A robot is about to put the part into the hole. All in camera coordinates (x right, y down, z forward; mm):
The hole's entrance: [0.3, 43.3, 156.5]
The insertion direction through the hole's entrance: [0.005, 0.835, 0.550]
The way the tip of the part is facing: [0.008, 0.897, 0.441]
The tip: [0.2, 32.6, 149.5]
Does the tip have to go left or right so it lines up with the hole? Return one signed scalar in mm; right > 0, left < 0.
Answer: +0.1
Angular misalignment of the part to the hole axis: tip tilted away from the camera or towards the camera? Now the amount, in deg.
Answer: towards, 7 deg
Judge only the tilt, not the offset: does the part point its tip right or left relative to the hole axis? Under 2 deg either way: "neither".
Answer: neither
